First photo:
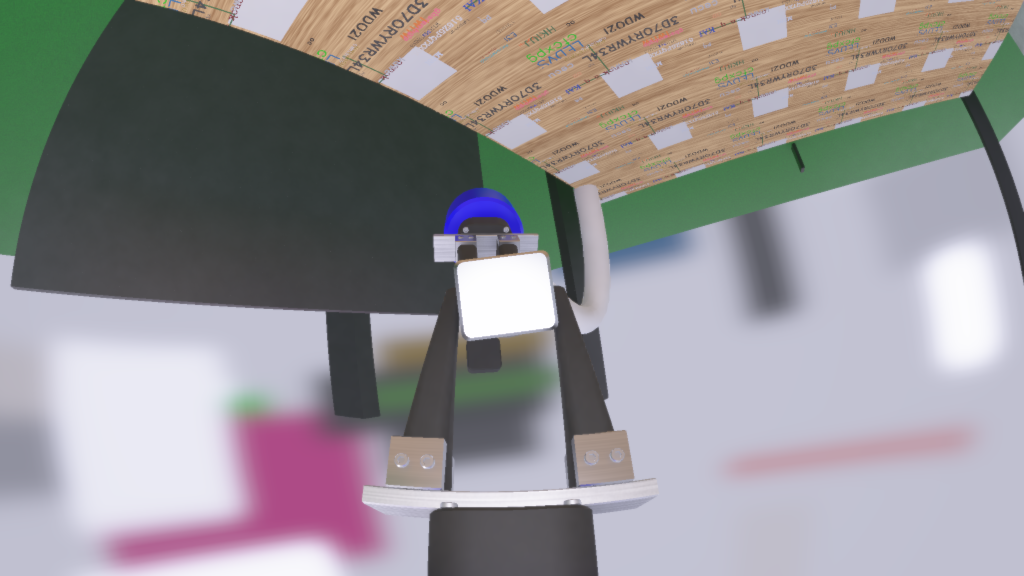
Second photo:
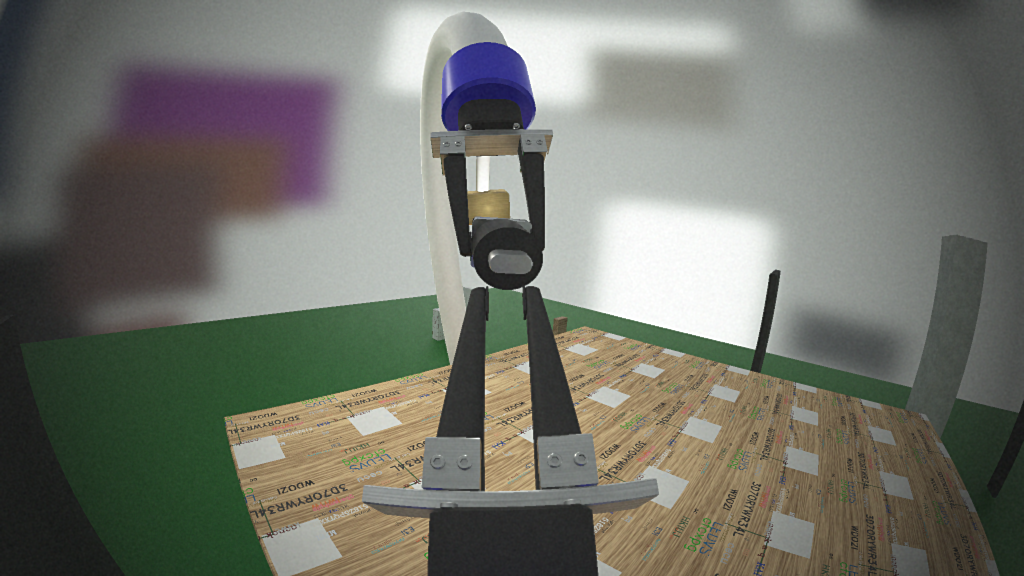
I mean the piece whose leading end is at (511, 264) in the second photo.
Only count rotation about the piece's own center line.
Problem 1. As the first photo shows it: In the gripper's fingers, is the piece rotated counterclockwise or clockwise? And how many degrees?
6° counterclockwise

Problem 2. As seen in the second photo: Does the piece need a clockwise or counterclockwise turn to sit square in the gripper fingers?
counterclockwise

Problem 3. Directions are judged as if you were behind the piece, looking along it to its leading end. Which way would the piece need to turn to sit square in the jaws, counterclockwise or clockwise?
clockwise
